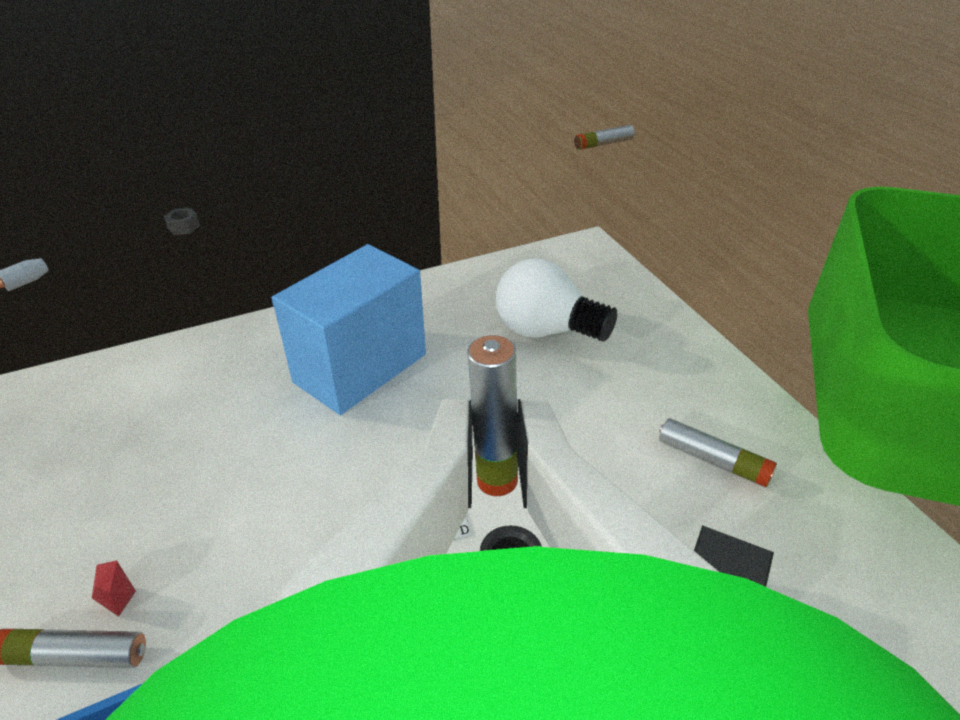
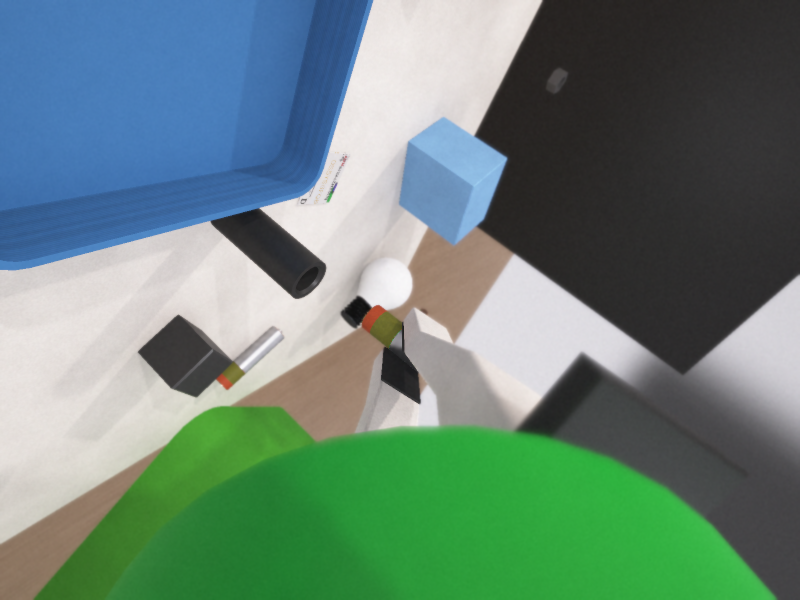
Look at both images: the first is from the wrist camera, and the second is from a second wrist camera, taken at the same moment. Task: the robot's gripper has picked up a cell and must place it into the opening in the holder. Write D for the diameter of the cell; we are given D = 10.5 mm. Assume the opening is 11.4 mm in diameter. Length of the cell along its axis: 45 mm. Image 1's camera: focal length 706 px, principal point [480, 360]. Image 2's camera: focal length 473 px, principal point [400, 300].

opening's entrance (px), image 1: [511, 551]
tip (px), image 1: [497, 481]
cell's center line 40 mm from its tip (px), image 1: [492, 363]
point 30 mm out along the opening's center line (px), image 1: [514, 482]
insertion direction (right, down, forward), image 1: [0.00, 0.76, 0.66]
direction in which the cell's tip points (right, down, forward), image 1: [0.04, 0.75, 0.65]
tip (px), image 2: [370, 315]
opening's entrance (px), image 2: [309, 280]
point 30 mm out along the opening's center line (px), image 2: [366, 330]
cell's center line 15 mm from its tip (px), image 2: [401, 340]
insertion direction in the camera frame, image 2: [-0.74, -0.61, 0.28]
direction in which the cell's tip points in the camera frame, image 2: [-0.77, -0.58, 0.29]
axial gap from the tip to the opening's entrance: 26.8 mm
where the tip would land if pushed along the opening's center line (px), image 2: [319, 272]
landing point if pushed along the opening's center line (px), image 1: [496, 542]

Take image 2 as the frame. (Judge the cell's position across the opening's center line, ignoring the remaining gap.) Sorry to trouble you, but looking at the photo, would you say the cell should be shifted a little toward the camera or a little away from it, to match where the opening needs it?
toward

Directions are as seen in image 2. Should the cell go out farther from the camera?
No

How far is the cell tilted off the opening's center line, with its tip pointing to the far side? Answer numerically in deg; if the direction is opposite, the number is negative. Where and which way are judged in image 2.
+0.7

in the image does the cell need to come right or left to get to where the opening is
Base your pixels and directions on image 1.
right

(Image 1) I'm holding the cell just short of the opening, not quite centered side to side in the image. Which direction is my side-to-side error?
Leftward.
